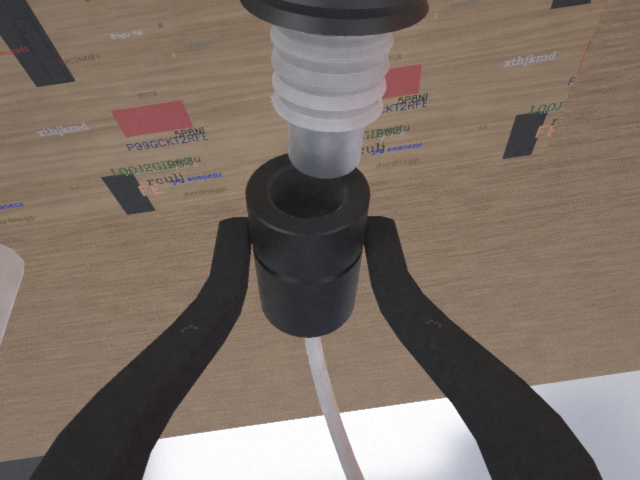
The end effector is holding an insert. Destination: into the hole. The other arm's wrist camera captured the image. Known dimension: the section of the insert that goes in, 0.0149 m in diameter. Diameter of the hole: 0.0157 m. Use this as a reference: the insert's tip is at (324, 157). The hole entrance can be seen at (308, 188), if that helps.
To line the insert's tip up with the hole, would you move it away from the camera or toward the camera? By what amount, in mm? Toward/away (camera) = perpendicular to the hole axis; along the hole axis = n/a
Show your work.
Tip at (324, 157), hole at (308, 188)
Gap along the axis ≈ 2.9 mm
Pushed straight in, it lands at (324, 168)
Its miss has a component of 20.8 px away from the camera
Scale that way ≈ 3.16 px/mm
Offset = 20.8 / 3.16 = 6.6 mm
Answer: Toward, 6.6 mm

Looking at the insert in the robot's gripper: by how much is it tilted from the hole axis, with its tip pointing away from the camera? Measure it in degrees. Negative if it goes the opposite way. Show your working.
If it were straight, the insert would be seen about 52° from end-on
It's seen about 54° from end-on
Its rear end leans 54 - 52 = 2° away from the camera, so its tip points toward the camera
Answer: -2

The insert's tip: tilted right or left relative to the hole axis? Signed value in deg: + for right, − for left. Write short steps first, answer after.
Tip at (324, 157)
20 mm back along its center line: (330, 64)
If it were straight, that would be at (327, 66)
The difference has a component of 2.8 px right
At about 5.67 px/mm, that's 2.8 / 5.67 = 0.5 mm
Its rear end leans asin(0.5 / 20) = 1° that way, so its tip points left
Answer: -1
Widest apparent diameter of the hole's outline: 77 px
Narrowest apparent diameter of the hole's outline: 52 px
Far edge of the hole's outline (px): (308, 163)
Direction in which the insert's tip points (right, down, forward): [-0.05, 0.69, 0.72]
